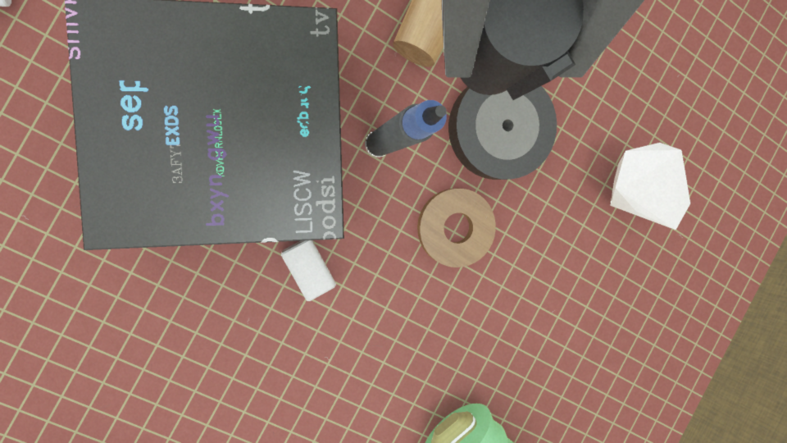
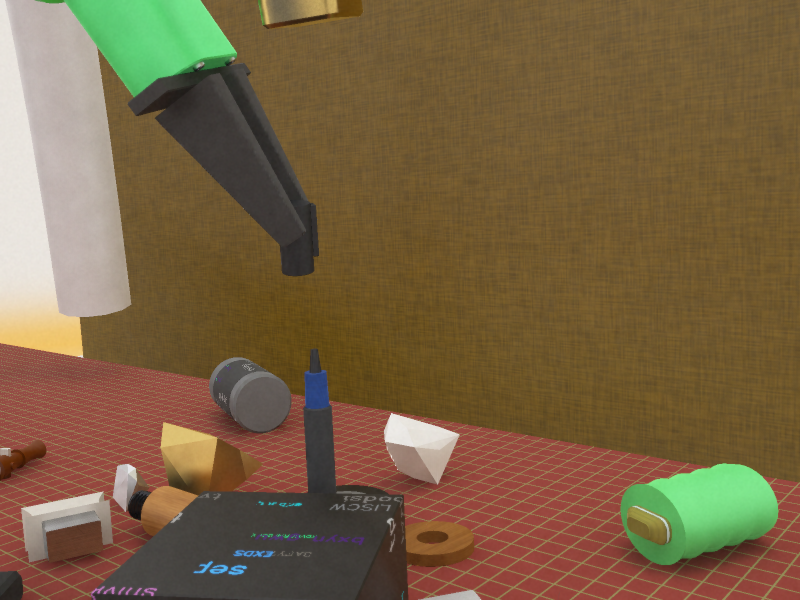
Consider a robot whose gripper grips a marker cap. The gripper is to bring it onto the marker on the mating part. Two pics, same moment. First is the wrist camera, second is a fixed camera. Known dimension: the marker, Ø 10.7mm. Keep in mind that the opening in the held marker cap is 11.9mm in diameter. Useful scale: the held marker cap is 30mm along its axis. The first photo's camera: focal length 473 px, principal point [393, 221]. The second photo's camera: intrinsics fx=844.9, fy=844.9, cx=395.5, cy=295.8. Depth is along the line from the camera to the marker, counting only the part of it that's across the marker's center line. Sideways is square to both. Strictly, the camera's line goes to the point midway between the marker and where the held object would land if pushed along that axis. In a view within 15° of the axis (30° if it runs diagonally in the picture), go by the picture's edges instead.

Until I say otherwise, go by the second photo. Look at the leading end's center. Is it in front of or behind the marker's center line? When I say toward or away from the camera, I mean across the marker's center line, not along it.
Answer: behind
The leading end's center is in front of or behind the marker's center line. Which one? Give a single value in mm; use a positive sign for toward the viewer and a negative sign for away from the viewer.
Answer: -1
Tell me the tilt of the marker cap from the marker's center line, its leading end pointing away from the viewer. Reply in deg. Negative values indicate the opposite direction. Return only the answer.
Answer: 12
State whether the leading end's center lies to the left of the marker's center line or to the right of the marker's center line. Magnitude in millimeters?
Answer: left, 5 mm
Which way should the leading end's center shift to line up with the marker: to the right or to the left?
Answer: right
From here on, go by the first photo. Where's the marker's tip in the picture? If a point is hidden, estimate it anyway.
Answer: [441, 111]
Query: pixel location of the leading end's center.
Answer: [490, 59]
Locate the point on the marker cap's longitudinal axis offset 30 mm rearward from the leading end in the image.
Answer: [532, 14]
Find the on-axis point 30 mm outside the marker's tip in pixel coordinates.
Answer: [481, 89]
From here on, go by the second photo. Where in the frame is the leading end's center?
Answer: [298, 271]
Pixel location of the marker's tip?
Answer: [314, 349]
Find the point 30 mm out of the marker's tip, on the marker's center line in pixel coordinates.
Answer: [310, 281]
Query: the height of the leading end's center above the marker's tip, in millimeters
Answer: 35 mm
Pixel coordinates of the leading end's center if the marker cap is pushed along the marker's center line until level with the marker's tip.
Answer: [302, 349]
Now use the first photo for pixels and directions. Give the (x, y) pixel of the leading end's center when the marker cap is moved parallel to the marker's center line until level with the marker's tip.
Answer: [440, 92]
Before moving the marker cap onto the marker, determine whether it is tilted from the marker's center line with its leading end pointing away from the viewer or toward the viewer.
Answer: away
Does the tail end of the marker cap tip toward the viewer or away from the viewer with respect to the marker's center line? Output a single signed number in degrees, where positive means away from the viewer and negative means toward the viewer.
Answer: -11
